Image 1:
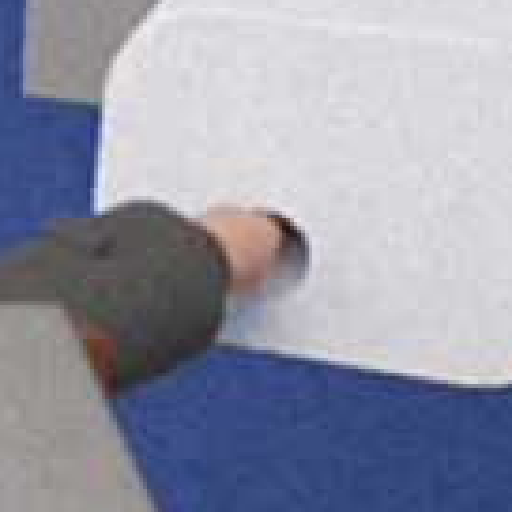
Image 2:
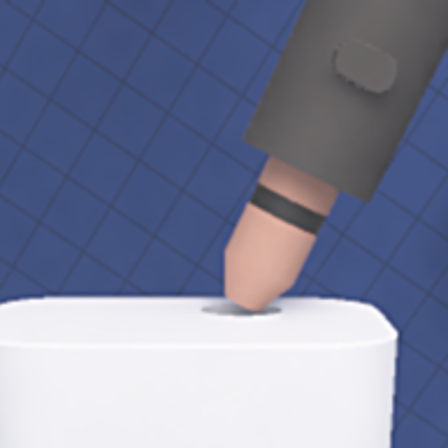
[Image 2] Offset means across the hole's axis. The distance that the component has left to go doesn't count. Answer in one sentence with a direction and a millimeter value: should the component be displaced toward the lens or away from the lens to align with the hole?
It should be displaced 2 mm away from the lens.

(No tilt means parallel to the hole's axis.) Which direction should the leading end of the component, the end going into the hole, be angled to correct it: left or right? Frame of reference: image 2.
right

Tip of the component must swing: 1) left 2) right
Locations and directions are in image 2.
2
